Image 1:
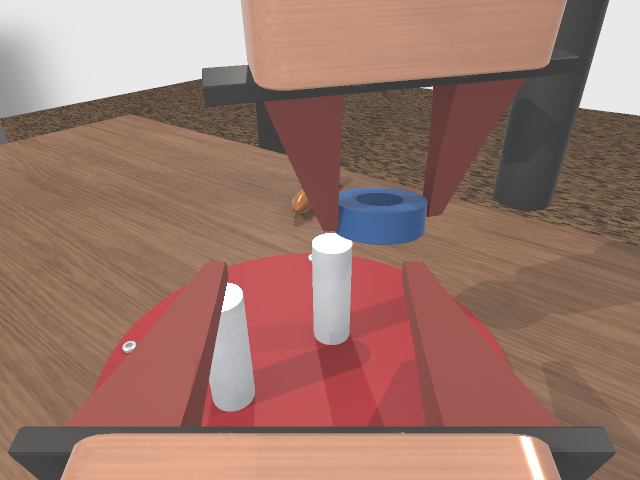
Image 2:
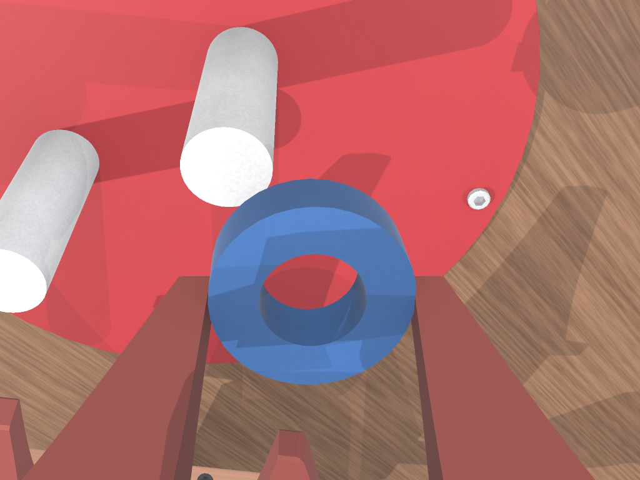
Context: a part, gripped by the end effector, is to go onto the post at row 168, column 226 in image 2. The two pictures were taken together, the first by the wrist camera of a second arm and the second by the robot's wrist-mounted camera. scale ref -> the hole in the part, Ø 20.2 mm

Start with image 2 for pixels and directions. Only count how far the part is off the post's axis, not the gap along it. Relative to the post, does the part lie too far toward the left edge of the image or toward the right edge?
It lies too far toward the right edge.
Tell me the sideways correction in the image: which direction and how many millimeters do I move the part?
Left, 18 mm
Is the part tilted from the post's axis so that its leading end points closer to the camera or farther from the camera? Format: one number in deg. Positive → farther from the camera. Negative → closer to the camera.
9
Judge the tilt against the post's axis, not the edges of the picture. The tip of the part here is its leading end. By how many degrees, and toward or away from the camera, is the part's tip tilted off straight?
9 degrees, away from the camera.
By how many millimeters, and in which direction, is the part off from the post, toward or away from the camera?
14 mm away from the camera
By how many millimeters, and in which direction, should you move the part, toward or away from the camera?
14 mm toward the camera
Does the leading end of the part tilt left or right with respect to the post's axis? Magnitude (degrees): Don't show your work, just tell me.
2° left
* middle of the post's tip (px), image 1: [332, 243]
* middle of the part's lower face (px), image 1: [378, 228]
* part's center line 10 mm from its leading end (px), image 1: [379, 205]
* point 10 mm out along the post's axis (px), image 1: [332, 224]
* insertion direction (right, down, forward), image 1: [0.01, 0.86, 0.51]
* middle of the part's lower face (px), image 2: [309, 267]
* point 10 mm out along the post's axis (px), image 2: [222, 195]
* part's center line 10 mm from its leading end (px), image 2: [312, 293]
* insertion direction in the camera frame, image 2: [-0.03, -0.59, 0.80]
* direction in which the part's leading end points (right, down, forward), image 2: [-0.07, -0.46, 0.89]
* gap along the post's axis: 14 mm
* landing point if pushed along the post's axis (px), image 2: [308, 227]
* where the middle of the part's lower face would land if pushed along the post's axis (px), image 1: [376, 255]
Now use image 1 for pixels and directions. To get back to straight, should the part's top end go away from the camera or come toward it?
Toward
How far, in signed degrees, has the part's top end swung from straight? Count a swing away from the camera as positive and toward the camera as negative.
+9°
